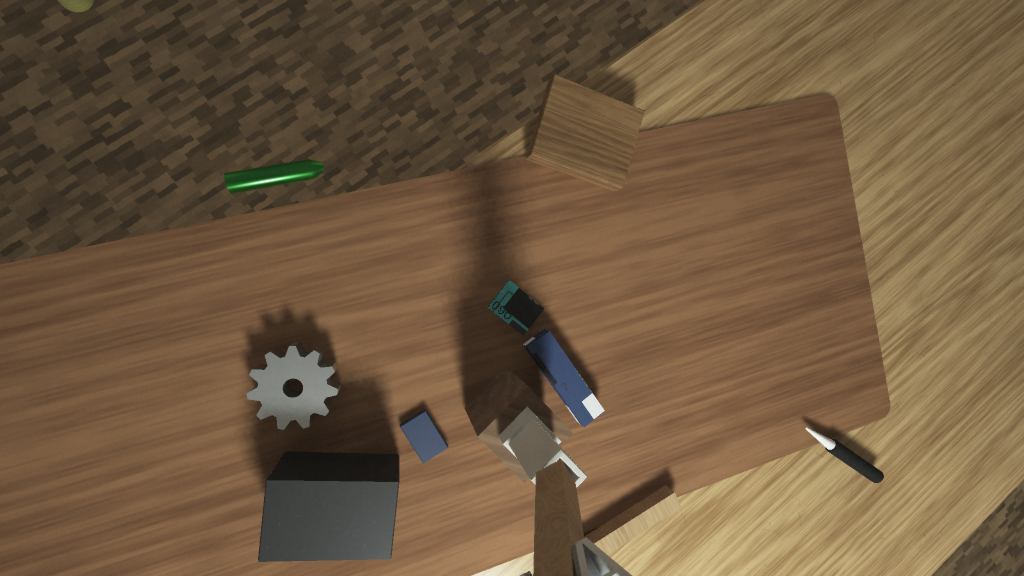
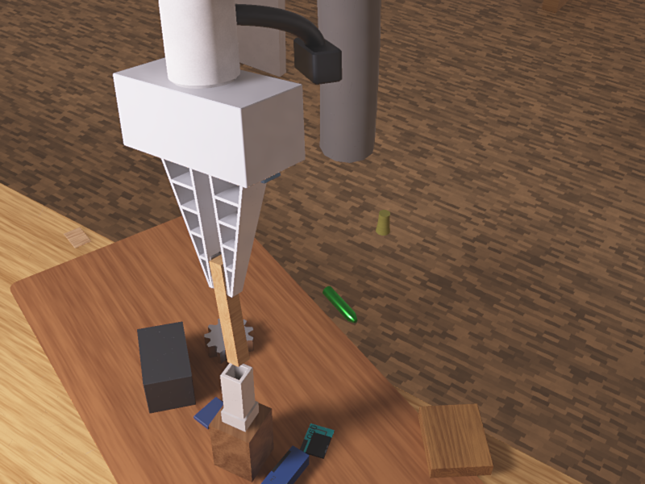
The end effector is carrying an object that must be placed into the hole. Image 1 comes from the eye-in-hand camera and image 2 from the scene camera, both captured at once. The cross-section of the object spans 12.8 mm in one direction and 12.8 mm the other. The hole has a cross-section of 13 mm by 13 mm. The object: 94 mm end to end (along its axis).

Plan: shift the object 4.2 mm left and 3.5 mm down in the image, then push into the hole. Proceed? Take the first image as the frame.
No. That move goes the wrong way. Tilt the object's rear end 16 degrees right, pivoting on its tip. Twist it 13 degrees counterclockwise, as seen from its rear end. Move the object 4.2 mm right and 3.5 mm down in the image. Then slide it straight in.
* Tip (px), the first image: (555, 478)
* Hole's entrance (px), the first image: (559, 478)
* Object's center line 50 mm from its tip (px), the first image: (560, 541)
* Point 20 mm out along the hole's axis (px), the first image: (574, 497)
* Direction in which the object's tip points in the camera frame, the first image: [0.05, -0.06, 1.00]
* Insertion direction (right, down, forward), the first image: [-0.22, -0.04, 0.97]
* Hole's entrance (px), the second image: (236, 371)
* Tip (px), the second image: (238, 360)
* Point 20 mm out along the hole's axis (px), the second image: (235, 355)
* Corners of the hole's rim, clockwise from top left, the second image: (233, 362), (247, 368), (239, 379), (225, 374)
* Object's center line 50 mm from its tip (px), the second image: (229, 308)
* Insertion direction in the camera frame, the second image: [-0.02, 0.74, 0.67]
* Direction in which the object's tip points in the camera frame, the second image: [0.10, 0.88, 0.46]
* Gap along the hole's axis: 7.5 mm
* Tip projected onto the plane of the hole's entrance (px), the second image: (239, 366)
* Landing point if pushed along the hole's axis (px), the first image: (550, 471)

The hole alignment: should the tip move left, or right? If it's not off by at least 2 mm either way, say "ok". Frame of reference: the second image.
Left

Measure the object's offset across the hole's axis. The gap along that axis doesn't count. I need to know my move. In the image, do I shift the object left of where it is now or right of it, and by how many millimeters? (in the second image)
Left of it, 2.5 mm
